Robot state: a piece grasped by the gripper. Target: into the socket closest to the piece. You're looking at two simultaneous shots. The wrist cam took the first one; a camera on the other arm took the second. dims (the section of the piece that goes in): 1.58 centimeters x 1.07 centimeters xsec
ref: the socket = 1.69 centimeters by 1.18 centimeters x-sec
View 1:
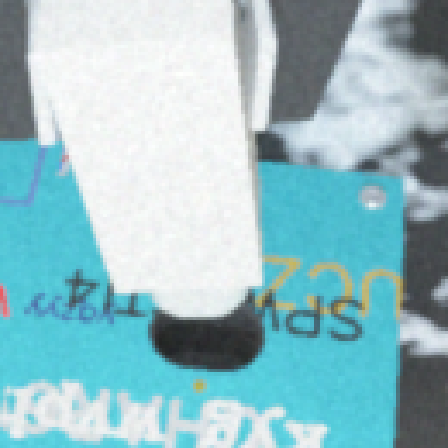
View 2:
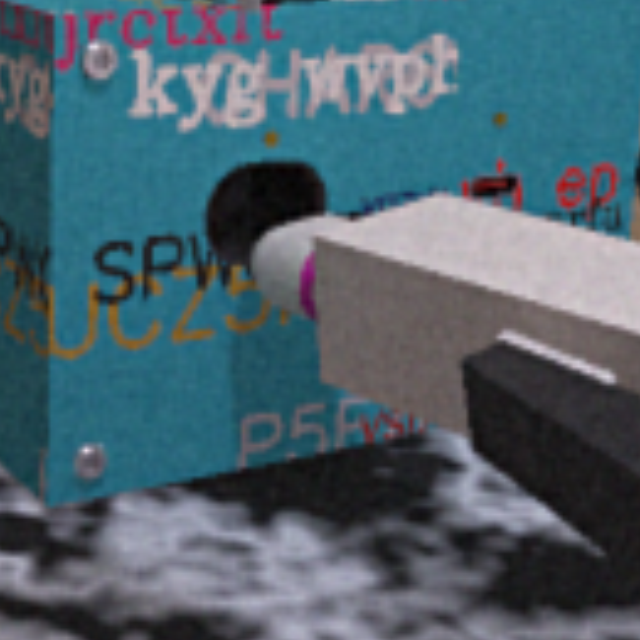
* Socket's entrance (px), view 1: (207, 332)
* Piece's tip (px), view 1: (201, 293)
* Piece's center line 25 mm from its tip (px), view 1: (183, 205)
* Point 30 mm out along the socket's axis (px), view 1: (210, 223)
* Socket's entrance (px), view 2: (266, 212)
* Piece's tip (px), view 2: (290, 256)
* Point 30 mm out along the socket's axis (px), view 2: (410, 277)
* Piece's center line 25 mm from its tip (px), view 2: (428, 300)
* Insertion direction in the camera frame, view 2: [-0.44, -0.27, 0.86]
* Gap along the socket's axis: 3 mm
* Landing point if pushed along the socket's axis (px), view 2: (275, 249)
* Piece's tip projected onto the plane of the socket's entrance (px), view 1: (201, 304)
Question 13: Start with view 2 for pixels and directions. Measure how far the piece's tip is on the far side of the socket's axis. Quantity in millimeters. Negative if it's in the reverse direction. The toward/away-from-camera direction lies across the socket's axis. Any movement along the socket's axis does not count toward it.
4
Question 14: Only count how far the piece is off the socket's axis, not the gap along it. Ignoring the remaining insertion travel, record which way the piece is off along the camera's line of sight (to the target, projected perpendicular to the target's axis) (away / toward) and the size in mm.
Away, 4 mm
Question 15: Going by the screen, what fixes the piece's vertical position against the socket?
Bring it higher
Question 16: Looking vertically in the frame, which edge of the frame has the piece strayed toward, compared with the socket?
The bottom edge
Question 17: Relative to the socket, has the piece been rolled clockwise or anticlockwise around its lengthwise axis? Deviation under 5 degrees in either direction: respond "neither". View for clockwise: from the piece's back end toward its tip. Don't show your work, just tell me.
Anticlockwise
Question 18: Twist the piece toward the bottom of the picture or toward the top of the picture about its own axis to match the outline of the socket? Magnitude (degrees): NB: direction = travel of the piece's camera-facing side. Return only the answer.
7 degrees up
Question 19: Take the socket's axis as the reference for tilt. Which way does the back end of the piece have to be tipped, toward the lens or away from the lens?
Toward the lens
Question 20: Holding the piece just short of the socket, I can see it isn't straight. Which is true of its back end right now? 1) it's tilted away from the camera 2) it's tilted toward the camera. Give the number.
1
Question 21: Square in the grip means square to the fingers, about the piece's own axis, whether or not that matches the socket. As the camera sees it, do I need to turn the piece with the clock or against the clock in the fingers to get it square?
against
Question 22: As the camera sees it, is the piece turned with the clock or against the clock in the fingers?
with
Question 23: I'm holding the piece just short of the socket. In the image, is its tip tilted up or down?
Down
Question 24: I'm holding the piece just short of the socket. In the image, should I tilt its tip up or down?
Up
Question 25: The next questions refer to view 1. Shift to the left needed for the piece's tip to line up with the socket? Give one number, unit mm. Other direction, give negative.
-1
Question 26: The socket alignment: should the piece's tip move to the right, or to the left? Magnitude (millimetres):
1 mm right
